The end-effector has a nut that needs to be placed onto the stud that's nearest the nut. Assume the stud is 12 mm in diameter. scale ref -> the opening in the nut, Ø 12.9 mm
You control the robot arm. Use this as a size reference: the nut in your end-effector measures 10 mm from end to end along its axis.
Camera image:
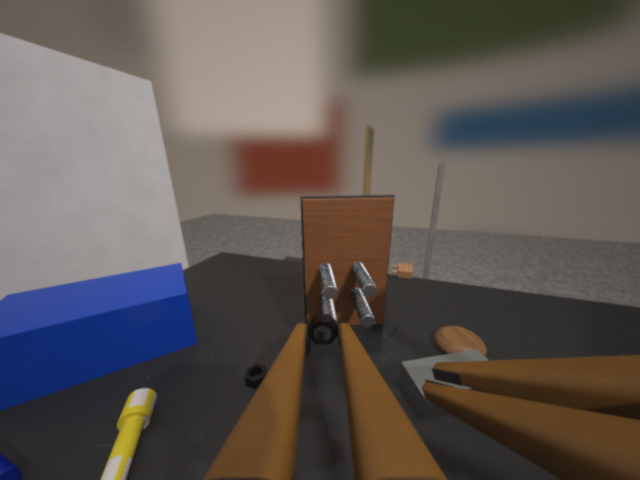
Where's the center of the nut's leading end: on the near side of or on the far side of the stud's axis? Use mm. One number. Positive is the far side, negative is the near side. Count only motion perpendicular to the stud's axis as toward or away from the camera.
-7.9

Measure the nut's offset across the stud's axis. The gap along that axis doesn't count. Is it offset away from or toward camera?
Toward

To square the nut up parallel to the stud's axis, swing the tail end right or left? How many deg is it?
3° right
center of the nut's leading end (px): (322, 324)
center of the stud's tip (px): (329, 323)
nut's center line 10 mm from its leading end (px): (322, 333)
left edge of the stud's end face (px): (322, 324)
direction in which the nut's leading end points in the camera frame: [0.00, -0.32, 0.95]
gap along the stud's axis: 10.9 mm
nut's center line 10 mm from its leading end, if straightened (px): (323, 333)
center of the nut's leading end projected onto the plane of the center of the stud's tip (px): (321, 316)
